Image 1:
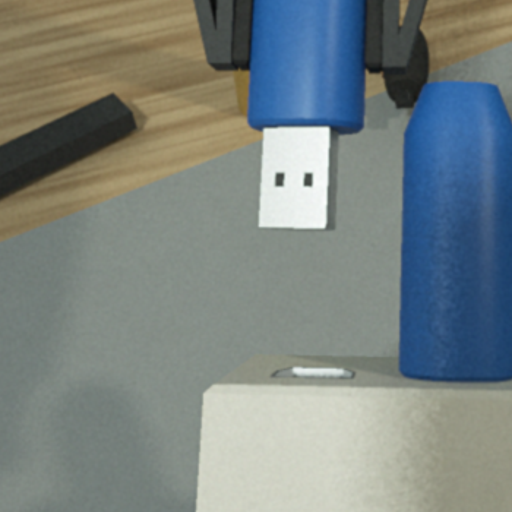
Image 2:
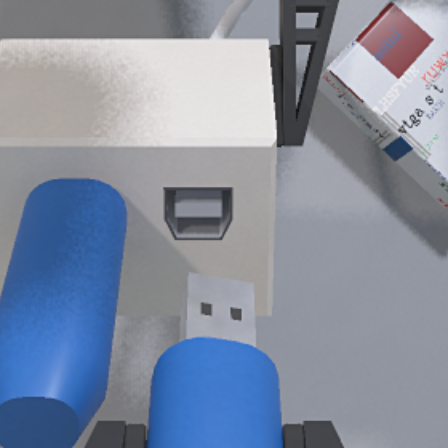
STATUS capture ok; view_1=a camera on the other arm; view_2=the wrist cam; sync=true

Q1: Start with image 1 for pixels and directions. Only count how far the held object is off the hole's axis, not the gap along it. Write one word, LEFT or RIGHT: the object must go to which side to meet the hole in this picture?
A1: RIGHT
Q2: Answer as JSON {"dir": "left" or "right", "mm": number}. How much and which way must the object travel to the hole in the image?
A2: {"dir": "right", "mm": 2.3}
